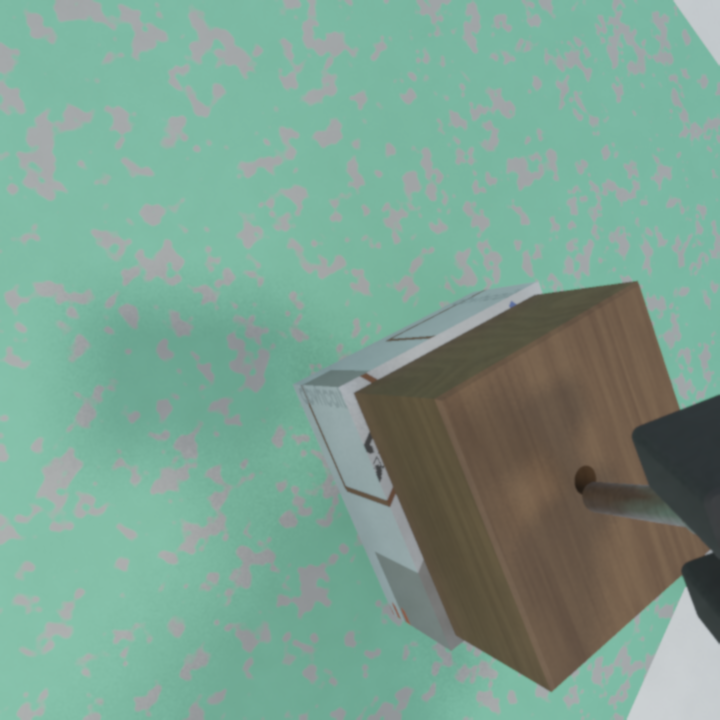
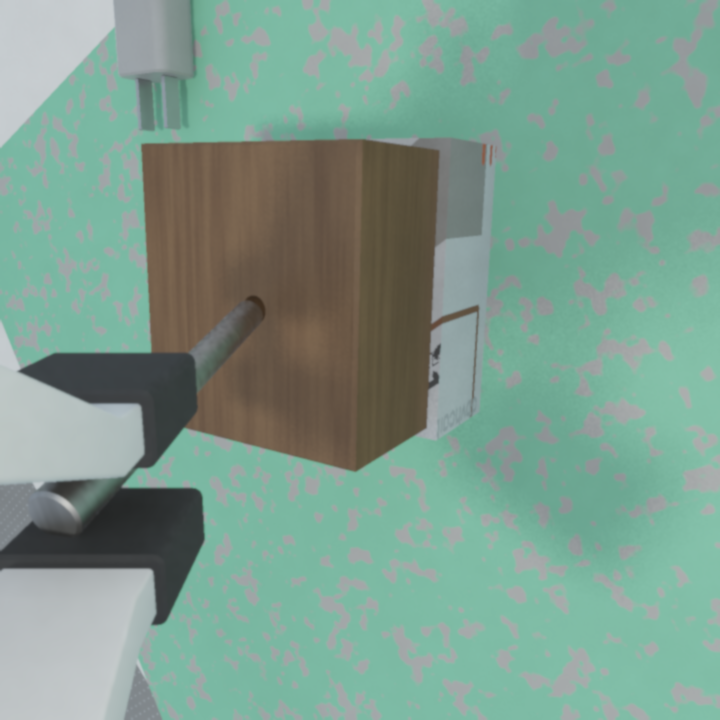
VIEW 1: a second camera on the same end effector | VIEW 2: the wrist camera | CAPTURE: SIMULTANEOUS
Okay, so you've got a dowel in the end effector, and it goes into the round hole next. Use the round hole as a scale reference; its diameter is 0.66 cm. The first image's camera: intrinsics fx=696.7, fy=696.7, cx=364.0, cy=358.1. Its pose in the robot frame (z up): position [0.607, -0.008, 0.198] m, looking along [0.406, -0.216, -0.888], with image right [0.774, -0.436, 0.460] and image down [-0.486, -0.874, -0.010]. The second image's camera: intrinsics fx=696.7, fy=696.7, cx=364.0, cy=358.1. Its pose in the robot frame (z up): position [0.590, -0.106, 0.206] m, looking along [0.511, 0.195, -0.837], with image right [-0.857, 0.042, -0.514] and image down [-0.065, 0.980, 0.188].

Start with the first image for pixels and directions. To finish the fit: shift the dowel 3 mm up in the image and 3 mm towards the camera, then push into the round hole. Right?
No. That move goes the wrong way. Swing the dowel's back end 2.9 degrees down in the image and 21.6 degrees away from the camera, pivoting on its tip. Shift the dowel 3 mm up in the image and 3 mm away from the camera. Then push it straight in.
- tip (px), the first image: x=596, y=497
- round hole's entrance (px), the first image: x=585, y=480
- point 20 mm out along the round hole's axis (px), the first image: x=660, y=495
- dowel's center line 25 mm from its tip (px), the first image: x=659, y=504
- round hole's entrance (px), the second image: x=254, y=309
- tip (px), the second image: x=249, y=314
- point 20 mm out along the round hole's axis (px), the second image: x=191, y=322
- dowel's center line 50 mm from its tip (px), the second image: x=122, y=445
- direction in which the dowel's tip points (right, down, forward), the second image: [0.26, -0.47, 0.84]
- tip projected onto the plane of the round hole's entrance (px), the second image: x=269, y=309
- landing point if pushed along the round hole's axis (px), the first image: x=572, y=491
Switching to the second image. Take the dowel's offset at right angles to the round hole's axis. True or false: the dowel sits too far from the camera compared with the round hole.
False
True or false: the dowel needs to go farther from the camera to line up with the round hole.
True
